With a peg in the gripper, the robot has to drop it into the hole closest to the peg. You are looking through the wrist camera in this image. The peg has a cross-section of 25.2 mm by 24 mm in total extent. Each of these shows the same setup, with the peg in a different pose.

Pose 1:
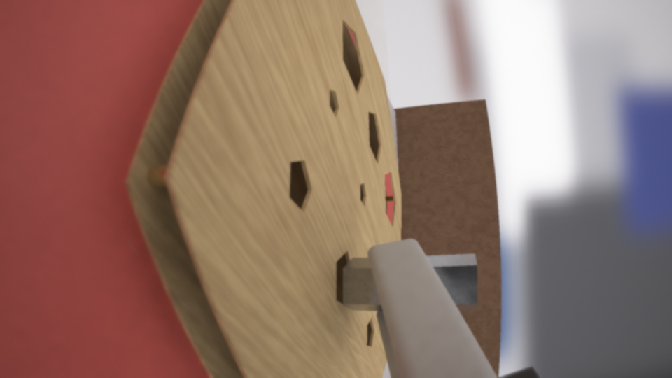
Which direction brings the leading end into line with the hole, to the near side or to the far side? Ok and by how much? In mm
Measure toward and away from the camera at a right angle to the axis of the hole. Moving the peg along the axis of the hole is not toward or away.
near side, 3.1 mm
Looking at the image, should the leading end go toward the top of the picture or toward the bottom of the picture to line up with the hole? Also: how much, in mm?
up, 2.3 mm
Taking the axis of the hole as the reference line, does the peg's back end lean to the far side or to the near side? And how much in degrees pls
0 deg
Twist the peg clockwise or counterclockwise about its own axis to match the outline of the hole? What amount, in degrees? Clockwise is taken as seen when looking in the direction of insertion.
0 deg
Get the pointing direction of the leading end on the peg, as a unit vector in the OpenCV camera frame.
[-0.94, 0.07, 0.33]

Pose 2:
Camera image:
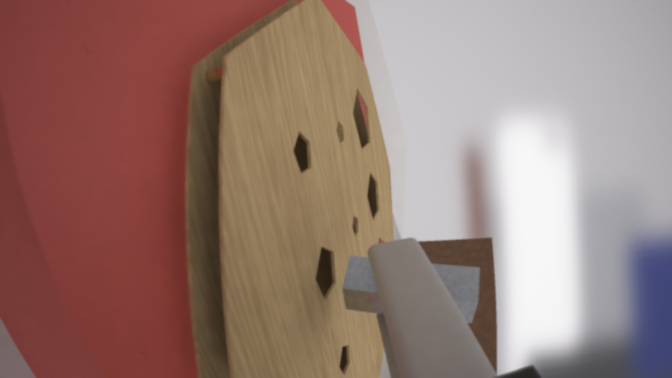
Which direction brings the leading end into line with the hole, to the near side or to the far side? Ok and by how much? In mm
far side, 5.1 mm
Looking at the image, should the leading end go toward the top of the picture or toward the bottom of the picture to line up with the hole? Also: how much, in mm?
up, 3.8 mm
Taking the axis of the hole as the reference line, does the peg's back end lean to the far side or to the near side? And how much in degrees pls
far side, 5 deg
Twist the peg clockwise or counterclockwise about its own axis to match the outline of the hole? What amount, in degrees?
0 deg
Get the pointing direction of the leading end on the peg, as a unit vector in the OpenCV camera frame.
[-0.96, -0.06, 0.28]

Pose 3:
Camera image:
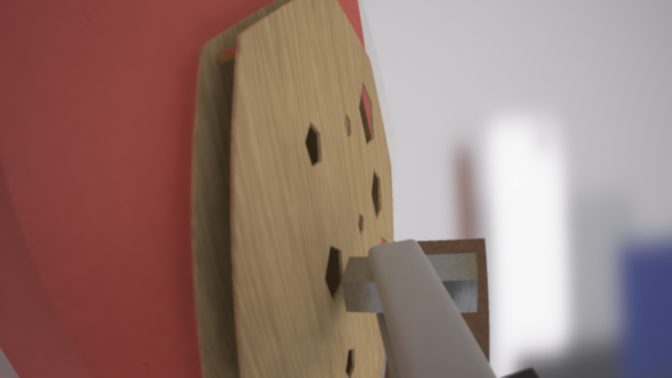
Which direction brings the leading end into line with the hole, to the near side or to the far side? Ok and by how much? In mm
near side, 3.6 mm
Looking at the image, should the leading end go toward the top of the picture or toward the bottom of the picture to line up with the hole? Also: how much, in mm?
up, 5.7 mm
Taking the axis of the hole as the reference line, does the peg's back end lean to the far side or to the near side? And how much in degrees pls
near side, 2 deg
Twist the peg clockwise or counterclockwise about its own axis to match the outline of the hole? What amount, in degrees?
counterclockwise, 21 deg
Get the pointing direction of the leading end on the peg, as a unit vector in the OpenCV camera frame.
[-0.94, 0.07, 0.33]
